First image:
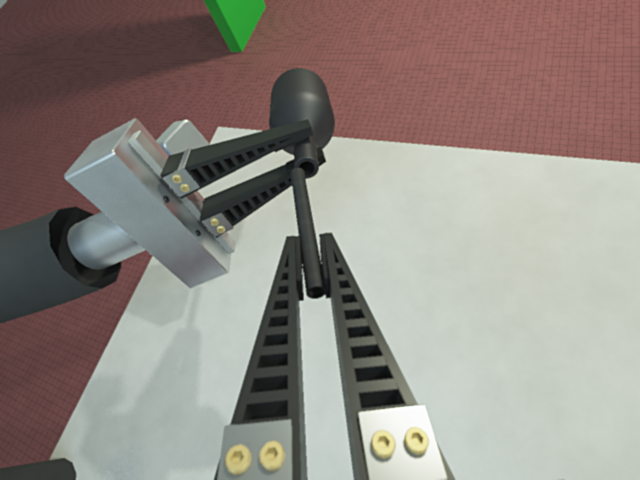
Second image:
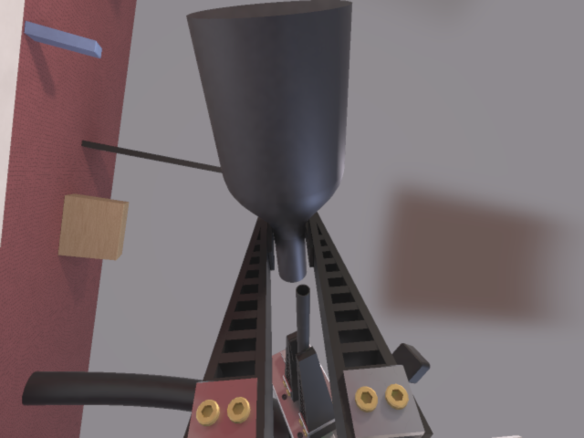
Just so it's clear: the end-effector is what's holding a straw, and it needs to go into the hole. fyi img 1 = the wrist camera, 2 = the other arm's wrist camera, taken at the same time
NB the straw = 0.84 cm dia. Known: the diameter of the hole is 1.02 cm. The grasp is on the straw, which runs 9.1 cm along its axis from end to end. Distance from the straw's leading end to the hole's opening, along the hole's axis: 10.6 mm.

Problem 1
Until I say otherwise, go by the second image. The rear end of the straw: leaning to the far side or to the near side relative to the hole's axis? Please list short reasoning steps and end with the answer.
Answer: Tip at (303,290)
50 mm back along its center line: (303,336)
If it were straight, that would be at (306,338)
The difference has a component of 2.8 px to the far side
At about 1.38 px/mm, that's 2.8 / 1.38 = 2.0 mm
Its rear end leans asin(2.0 / 50) = 2° that way, so its tip points to the near side
=> Far side
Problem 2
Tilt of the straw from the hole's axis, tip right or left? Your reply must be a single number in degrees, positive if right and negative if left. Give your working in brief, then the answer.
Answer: Tip at (303,290)
50 mm back along its center line: (303,336)
If it were straight, that would be at (306,338)
The difference has a component of 2.5 px left
At about 1.5 px/mm, that's 2.5 / 1.5 = 1.7 mm
Its rear end leans asin(1.7 / 50) = 2° that way, so its tip points right
=> 2
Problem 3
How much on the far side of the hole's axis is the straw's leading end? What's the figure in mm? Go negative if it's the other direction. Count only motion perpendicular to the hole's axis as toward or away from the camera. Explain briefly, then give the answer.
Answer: The second image: tip at (303,290), hole at (292,272)
The first image: tip at (297,173), hole at (306,168)
Let g be the gap along the axis, d the offset away from the second image's camera, and s the offset to the right in the second image
s ≈ 5.0 mm
In the second image it looks 10.4 mm out along the axis: 0.67 g - 0.74 d + 0.02 s = 10.4
In the first image it looks -5.8 mm across the axis (right is positive): 0.94 d - 0.35 s = -5.8
Solving: g = 10.6 mm, d = -4.3 mm
=> -4.3
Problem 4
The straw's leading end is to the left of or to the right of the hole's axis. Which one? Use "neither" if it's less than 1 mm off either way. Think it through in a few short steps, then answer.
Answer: Tip at (303,290), hole at (292,272)
Gap along the axis ≈ 10.6 mm
Pushed straight in, it lands at (302,277)
Its miss has a component of 9.0 px right
Scale that way ≈ 1.83 px/mm
Offset = 9.0 / 1.83 = 4.9 mm
=> Right
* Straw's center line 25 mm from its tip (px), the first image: (301,198)
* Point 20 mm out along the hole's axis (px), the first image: (308,185)
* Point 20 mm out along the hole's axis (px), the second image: (294,295)
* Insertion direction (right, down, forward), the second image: [-0.06, -0.78, -0.62]
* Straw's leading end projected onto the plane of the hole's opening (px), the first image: (297,164)
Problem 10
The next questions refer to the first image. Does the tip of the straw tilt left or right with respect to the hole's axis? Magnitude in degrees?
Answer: 3° left
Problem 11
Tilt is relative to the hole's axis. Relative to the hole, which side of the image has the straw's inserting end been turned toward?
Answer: Left
